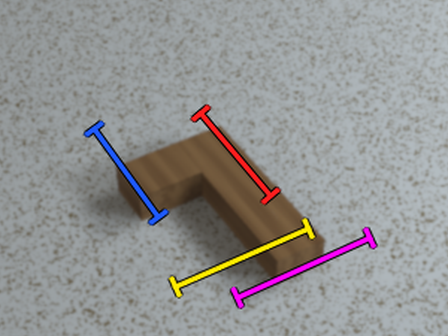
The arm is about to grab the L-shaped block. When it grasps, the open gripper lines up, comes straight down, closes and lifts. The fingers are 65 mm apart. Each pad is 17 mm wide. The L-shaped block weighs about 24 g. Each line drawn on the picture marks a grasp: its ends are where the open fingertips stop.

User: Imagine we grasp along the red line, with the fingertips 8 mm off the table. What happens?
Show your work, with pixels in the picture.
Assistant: Open fingertips: (200, 113) and (270, 195)
Way in: a finger hits the L-shaped block at (266, 204).
Answer: A finger hits the L-shaped block on the way in.
